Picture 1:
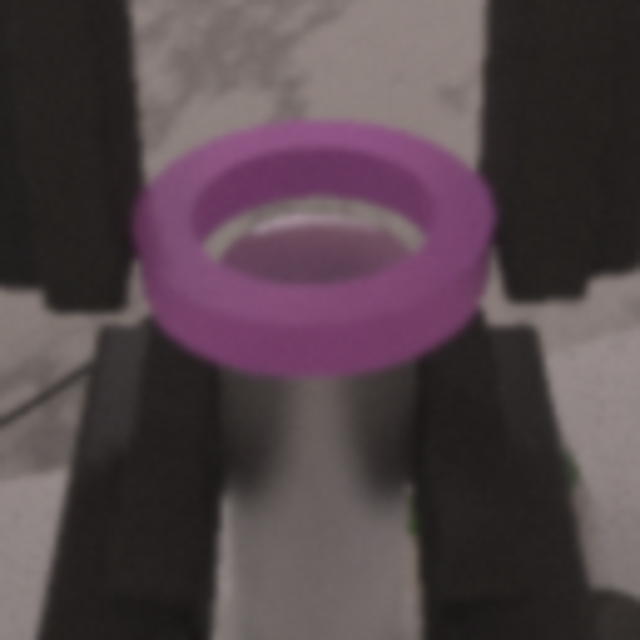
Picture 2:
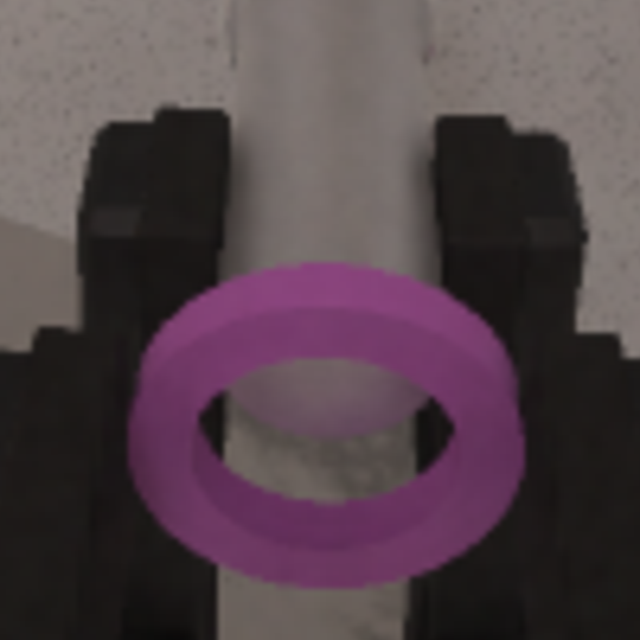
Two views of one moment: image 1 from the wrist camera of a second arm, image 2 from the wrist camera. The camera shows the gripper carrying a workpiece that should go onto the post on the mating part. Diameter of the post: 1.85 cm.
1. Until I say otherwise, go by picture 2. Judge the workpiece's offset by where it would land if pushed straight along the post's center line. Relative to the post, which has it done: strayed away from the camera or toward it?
away
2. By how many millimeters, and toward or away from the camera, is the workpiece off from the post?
2.9 mm away from the camera.
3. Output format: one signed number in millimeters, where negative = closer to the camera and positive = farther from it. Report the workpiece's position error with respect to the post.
2.9
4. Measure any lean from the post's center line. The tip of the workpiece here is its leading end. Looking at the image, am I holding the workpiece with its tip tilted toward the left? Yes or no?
No
